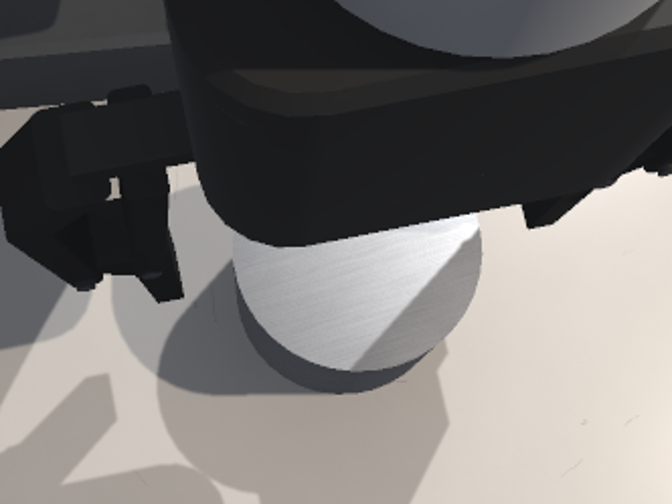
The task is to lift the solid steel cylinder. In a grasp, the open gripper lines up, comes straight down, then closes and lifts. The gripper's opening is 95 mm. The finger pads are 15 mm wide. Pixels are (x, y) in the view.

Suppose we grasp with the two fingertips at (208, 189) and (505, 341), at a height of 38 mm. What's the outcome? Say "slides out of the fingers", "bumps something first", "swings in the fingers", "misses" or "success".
success
